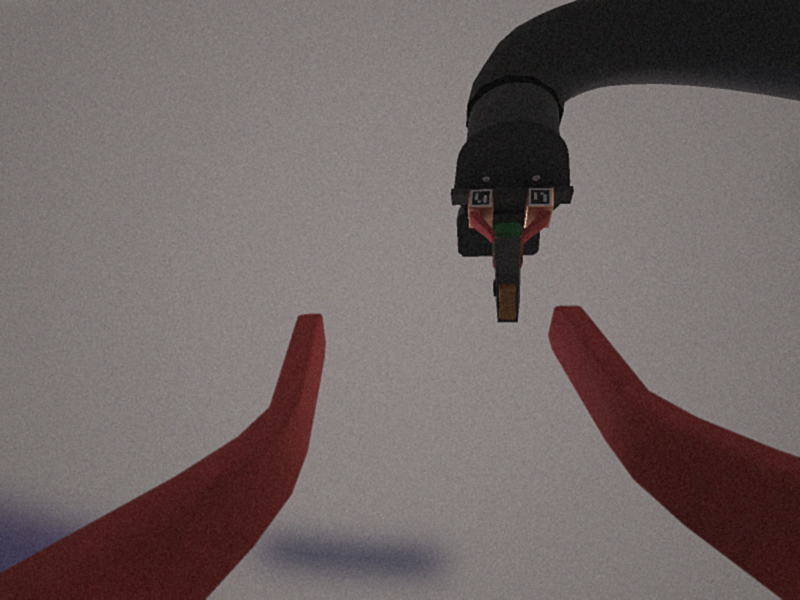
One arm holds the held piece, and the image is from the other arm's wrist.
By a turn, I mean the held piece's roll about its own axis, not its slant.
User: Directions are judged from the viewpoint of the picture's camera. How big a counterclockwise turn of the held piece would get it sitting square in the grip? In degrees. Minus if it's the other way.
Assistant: -3
